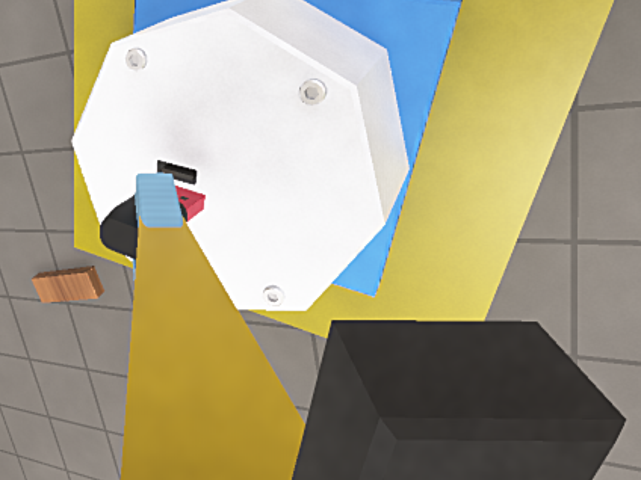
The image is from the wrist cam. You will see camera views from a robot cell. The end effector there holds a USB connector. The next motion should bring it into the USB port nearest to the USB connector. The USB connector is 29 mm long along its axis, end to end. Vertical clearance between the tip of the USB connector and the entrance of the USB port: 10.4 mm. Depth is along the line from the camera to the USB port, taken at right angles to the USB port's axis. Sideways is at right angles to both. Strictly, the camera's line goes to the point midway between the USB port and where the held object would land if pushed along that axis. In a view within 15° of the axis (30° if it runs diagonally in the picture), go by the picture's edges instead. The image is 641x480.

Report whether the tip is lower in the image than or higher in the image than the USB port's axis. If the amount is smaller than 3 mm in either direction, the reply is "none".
lower
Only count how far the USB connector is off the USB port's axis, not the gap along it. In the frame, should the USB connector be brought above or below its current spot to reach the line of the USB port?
Above
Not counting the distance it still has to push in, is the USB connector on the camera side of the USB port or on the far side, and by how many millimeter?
On the camera side, 4 mm.
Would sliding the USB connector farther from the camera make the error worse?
No
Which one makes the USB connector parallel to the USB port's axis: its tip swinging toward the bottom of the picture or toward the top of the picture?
up
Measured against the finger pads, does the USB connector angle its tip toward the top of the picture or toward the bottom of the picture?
down
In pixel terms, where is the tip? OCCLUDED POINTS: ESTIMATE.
(184, 195)
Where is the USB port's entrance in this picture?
(176, 172)
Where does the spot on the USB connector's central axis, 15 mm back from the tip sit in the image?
(155, 216)
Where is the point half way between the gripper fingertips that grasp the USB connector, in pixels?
(151, 217)
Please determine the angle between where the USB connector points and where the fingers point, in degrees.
36
